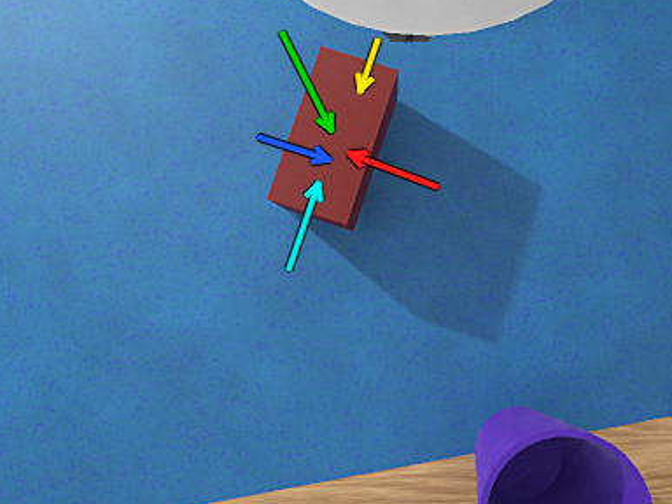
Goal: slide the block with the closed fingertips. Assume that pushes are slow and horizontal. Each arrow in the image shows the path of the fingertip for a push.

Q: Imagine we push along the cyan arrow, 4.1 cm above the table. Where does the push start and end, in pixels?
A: From (288, 269) to (318, 183)

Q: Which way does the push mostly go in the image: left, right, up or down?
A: up

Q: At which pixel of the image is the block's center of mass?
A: (338, 144)

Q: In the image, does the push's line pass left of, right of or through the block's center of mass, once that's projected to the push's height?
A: Through it

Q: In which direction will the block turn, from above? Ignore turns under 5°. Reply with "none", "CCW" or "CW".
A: none
